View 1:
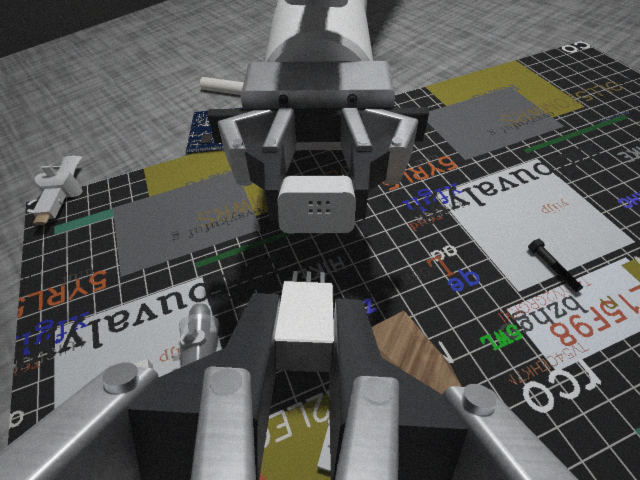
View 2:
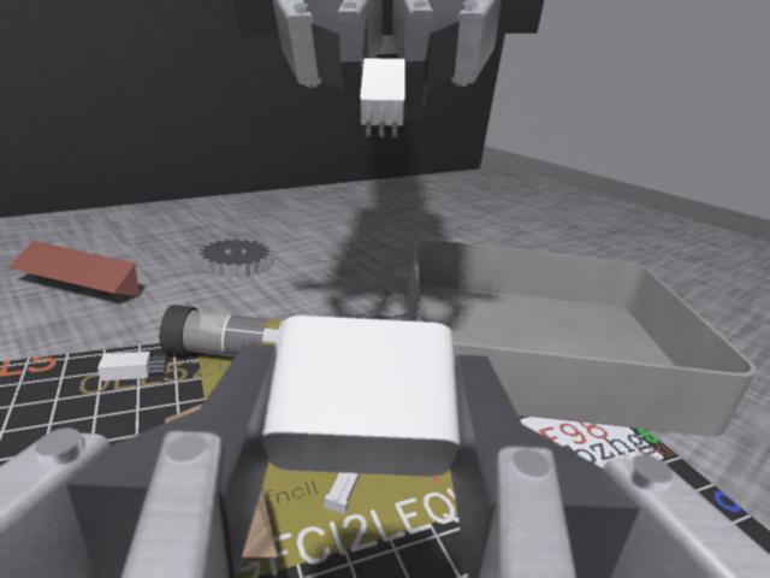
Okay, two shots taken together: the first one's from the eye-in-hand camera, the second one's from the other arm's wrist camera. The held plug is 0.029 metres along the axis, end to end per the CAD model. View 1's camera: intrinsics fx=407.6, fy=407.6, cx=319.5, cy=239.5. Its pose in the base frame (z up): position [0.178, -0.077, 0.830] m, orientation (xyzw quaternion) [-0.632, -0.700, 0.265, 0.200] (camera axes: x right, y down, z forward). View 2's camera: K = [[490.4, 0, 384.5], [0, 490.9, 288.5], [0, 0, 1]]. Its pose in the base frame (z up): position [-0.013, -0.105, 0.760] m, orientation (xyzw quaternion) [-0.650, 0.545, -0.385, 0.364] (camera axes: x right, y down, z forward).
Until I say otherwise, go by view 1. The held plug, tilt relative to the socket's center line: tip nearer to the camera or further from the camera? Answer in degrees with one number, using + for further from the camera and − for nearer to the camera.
0
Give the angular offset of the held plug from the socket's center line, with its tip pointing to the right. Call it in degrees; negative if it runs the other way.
0
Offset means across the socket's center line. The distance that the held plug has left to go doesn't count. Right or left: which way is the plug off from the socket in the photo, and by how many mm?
Left, 2.1 mm
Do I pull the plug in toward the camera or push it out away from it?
Push it out away from the camera, 3.9 mm.
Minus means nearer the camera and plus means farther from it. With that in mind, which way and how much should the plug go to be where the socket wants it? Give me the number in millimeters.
+3.9 mm
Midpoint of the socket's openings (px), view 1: (319, 207)
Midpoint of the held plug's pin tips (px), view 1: (308, 279)
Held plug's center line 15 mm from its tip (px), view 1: (306, 313)
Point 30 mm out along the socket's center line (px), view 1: (318, 239)
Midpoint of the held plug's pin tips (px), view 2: (381, 128)
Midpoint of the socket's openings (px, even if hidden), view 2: (361, 337)
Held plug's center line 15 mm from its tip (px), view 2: (383, 97)
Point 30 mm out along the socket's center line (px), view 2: (368, 226)
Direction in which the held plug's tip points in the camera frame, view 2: [-0.02, 0.78, -0.62]
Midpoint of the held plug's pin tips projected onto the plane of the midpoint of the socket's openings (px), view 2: (371, 326)
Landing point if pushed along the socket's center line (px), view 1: (314, 197)
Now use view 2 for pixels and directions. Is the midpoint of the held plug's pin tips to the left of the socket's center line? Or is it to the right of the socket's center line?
Right
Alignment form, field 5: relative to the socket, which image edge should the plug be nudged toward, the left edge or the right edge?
Left edge
